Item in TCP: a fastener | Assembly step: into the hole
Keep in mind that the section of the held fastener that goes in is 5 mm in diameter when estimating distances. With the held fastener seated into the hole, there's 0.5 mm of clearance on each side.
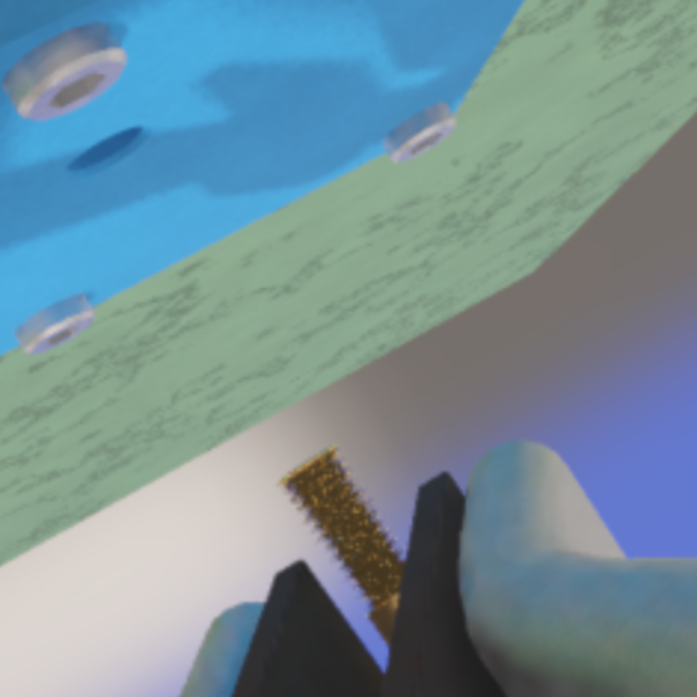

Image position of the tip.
(306, 463)

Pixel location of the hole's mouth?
(107, 153)

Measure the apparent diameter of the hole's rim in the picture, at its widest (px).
87 px

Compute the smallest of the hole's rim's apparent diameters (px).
23 px

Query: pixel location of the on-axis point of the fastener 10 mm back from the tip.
(389, 586)

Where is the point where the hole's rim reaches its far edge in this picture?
(113, 162)

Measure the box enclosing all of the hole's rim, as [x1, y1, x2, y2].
[68, 128, 145, 176]

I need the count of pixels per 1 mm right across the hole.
14.8

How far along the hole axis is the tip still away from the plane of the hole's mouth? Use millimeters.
24.9 mm

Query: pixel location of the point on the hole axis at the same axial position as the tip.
(297, 470)

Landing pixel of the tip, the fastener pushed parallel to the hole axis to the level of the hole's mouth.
(113, 143)

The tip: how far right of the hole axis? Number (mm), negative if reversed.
0.7

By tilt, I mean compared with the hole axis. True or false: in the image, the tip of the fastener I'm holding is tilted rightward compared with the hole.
False

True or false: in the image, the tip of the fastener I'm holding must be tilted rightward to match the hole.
True

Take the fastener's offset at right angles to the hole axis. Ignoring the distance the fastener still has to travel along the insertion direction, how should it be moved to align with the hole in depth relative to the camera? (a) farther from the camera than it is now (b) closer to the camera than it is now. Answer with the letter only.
a

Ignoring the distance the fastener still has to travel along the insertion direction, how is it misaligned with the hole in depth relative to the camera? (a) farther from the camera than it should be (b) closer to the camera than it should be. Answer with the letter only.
b
